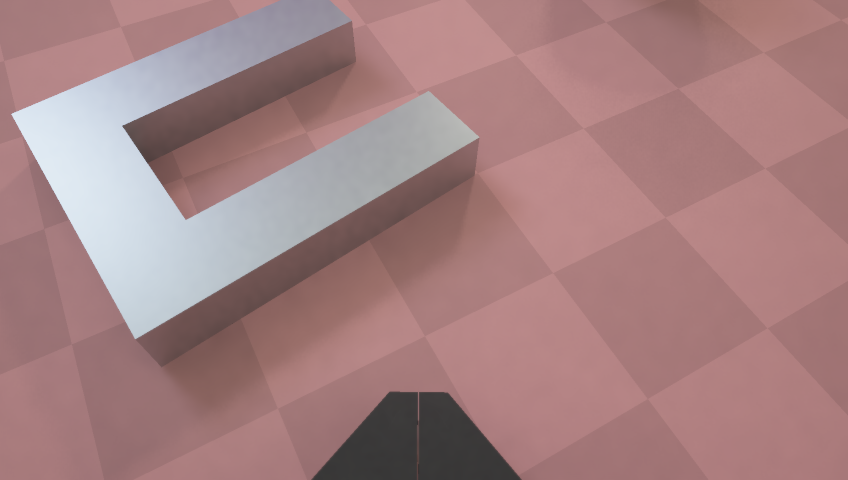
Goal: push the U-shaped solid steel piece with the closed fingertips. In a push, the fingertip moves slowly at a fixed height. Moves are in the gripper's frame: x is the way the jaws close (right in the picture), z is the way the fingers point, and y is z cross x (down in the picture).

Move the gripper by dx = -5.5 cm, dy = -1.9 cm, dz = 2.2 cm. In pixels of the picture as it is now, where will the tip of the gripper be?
(192, 281)

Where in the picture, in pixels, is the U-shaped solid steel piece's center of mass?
(230, 155)

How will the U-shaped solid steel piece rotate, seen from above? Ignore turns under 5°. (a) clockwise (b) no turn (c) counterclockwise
a
